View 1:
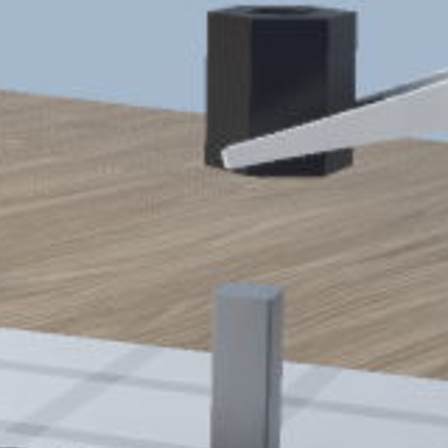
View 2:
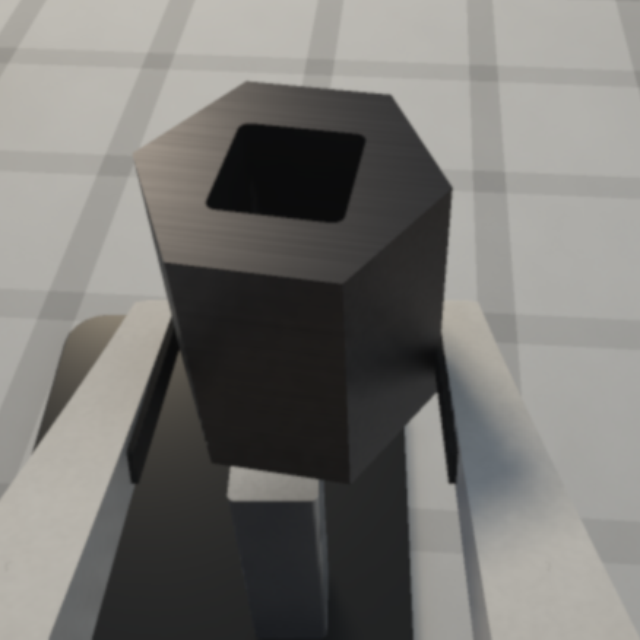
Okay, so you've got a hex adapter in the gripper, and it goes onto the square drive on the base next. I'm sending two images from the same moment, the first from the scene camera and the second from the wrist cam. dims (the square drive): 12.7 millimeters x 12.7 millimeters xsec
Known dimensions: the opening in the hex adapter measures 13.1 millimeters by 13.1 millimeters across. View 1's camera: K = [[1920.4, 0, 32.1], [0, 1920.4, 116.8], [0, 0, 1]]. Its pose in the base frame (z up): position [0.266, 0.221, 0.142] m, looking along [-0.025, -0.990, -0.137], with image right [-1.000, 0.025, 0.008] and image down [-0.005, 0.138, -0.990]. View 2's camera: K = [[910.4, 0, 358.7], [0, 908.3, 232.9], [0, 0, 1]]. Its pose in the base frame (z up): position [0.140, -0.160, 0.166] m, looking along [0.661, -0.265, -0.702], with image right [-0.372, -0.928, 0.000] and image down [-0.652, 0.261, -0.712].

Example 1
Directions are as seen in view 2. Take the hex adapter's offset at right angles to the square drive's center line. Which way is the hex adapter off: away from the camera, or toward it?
toward
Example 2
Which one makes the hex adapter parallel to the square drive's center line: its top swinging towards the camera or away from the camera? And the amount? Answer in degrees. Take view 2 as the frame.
0°
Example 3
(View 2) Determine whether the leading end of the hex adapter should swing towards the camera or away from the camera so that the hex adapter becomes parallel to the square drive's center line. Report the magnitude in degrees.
0°
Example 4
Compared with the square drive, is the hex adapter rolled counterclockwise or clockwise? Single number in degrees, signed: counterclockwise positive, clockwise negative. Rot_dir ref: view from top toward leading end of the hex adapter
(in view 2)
-10
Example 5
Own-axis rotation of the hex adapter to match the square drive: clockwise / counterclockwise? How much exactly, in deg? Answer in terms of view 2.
counterclockwise, 10°
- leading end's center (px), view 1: (278,165)
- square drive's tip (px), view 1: (249,290)
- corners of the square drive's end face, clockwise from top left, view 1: (212,294), (227,281), (285,286), (271,299)
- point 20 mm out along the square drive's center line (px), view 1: (251,197)
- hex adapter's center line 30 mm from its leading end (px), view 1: (281,24)
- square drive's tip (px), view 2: (275,460)
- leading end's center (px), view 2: (306,376)
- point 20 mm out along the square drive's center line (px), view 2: (265,377)
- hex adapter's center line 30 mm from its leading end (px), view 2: (290,191)
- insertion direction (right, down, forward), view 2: [0.00, 0.71, 0.70]
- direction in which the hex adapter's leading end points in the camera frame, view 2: [0.01, 0.71, 0.70]
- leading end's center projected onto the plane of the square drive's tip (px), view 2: (314,488)
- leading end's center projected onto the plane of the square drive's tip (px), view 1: (275,286)
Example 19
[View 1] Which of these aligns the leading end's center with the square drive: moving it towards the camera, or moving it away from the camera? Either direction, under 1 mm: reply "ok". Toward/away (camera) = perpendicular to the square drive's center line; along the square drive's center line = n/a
towards
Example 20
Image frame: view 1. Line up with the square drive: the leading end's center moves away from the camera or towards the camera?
towards
